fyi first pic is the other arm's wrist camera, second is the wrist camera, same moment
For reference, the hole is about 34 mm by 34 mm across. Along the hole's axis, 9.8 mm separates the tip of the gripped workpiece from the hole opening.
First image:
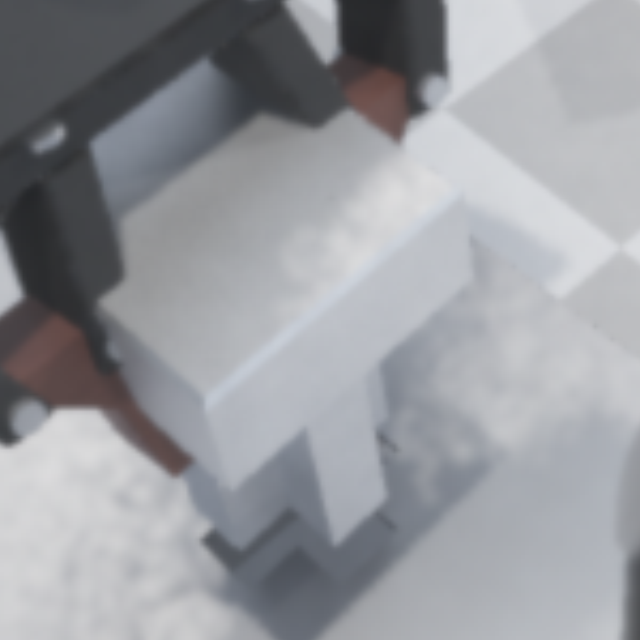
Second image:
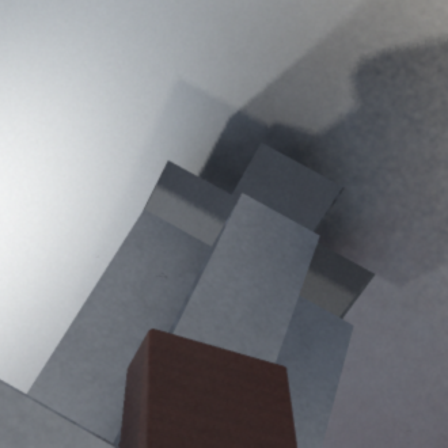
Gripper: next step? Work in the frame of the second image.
It's lined up and straight, so slide it straight in.

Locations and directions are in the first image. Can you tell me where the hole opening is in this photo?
x=300, y=494

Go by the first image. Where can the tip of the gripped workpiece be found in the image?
x=293, y=465

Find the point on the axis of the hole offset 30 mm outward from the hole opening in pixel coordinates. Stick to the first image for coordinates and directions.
x=274, y=398

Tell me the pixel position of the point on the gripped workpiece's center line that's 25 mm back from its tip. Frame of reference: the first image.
x=271, y=381

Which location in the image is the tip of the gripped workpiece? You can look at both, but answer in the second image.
x=234, y=287

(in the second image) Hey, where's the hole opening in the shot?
x=252, y=246

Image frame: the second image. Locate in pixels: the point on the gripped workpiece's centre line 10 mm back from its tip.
x=213, y=335

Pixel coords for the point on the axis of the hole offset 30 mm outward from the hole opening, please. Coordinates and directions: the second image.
x=190, y=391

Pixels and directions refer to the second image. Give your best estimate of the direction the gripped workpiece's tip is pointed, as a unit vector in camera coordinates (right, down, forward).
[0.31, -0.47, 0.83]

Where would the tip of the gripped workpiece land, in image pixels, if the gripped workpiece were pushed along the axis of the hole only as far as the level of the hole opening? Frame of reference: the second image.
x=252, y=246

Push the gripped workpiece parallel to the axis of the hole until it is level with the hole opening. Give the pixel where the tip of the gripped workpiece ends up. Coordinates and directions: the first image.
x=301, y=494
